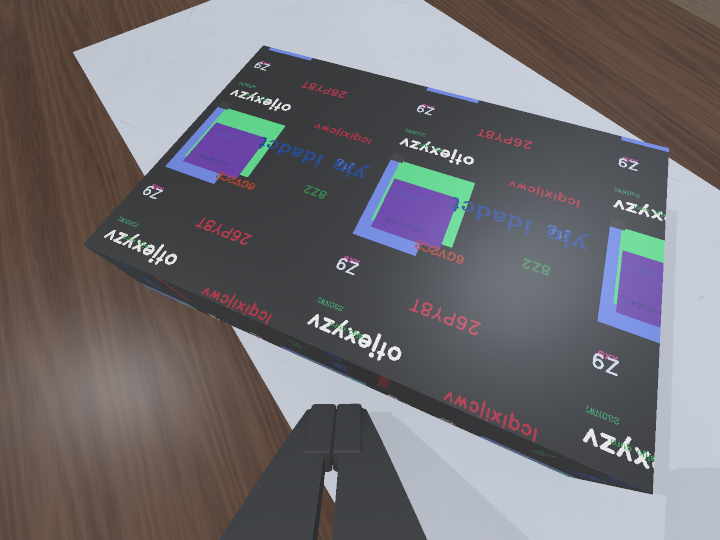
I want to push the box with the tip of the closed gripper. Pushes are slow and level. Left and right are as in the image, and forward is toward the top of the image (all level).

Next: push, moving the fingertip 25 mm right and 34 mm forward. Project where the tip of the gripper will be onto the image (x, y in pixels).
(408, 311)

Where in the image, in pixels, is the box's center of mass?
(389, 223)

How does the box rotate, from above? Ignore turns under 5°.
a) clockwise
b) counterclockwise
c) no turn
b
